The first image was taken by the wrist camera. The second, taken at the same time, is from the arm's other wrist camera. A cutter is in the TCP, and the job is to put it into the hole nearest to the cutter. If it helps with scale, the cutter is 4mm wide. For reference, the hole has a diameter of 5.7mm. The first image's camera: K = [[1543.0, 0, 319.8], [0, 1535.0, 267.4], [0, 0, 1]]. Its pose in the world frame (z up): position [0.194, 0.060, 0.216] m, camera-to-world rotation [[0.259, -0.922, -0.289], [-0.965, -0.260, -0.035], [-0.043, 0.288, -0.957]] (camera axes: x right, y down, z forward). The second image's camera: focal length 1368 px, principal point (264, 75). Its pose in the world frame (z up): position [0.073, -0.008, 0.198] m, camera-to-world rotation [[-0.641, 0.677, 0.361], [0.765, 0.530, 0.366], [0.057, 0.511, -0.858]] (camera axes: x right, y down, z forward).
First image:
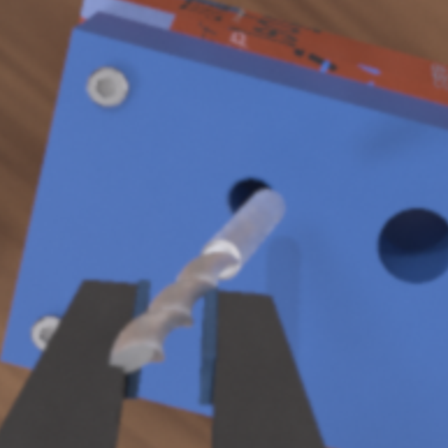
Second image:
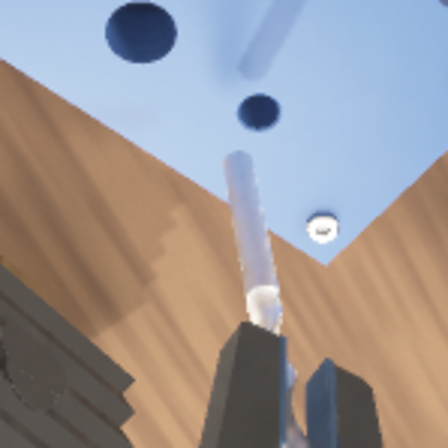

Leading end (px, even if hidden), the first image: (268, 206)
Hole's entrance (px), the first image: (251, 201)
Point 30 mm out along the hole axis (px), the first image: (226, 274)
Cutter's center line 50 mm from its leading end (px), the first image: (157, 330)
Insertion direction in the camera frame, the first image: [0.04, -0.29, 0.96]
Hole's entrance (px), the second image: (259, 112)
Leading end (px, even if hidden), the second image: (237, 160)
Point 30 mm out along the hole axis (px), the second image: (272, 245)
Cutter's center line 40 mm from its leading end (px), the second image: (281, 390)
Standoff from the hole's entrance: 11 mm
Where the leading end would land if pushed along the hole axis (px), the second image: (234, 118)
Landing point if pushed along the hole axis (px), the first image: (275, 184)

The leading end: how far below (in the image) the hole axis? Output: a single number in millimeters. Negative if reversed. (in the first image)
-2

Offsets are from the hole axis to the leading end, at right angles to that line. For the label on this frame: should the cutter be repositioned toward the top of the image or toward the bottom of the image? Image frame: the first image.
Bottom

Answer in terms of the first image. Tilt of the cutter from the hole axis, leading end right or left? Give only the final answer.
Right

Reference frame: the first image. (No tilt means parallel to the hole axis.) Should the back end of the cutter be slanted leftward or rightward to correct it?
It should be slanted rightward.

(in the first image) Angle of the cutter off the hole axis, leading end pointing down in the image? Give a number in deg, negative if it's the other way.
2.5

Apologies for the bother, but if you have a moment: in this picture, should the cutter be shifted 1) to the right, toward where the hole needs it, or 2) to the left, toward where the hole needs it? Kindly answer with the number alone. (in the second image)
1

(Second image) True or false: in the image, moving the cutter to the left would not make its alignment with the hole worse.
False
